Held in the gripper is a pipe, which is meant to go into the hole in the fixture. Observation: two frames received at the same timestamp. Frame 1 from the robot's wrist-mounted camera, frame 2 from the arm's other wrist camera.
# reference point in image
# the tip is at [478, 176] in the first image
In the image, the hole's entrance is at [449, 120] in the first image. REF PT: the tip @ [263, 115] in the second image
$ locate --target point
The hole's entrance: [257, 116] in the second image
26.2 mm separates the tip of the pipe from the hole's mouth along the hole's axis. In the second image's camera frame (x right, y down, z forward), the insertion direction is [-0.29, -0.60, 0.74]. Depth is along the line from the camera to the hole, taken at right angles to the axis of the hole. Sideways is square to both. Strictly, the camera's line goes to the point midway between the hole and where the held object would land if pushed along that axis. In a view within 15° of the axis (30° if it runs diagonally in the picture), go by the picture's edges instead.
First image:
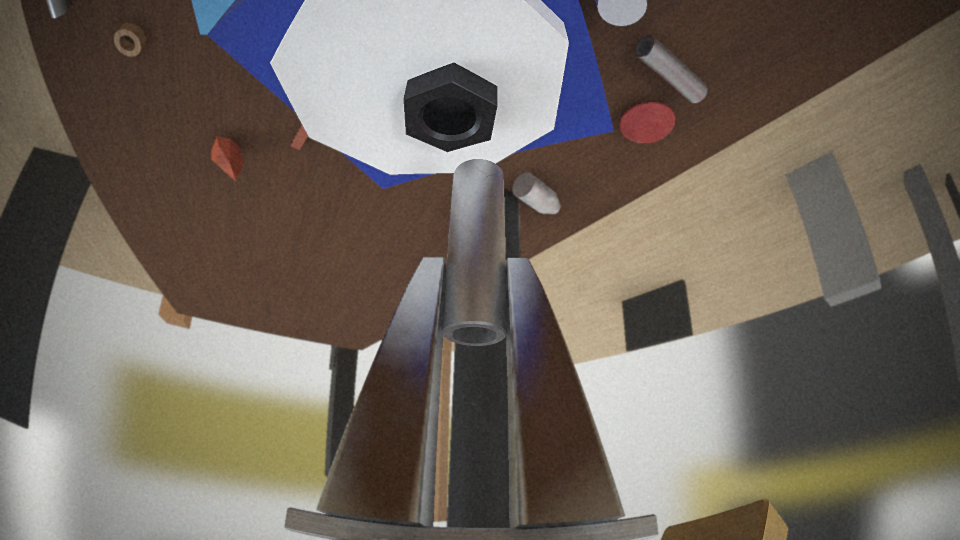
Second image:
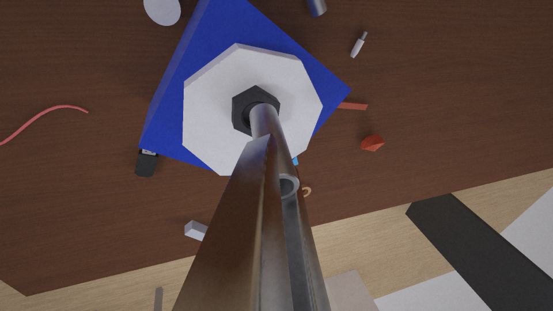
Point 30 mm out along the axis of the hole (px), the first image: [444, 174]
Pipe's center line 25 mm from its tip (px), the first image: [477, 225]
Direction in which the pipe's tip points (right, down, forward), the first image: [0.02, -0.86, 0.51]
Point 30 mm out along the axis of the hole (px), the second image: [266, 135]
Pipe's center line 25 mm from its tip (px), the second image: [268, 136]
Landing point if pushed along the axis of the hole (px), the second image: [255, 100]
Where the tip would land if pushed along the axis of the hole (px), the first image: [479, 130]
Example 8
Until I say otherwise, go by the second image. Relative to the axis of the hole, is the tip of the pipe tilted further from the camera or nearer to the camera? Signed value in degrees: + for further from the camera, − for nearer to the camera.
-1
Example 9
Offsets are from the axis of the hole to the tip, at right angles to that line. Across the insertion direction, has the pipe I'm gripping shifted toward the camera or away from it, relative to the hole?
It has shifted toward the camera.
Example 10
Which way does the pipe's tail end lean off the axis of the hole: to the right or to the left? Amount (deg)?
8 degrees left
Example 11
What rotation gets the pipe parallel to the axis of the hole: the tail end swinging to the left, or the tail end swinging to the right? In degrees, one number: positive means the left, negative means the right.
-8
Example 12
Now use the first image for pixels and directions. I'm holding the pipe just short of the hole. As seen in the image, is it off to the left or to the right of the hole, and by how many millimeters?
To the right, 14 mm
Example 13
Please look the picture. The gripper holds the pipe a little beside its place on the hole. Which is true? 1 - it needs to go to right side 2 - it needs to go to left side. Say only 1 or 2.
2
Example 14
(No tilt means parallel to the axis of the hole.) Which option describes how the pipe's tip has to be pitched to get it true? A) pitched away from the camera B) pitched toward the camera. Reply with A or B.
B
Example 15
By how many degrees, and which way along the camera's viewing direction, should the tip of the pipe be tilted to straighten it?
8° toward the camera
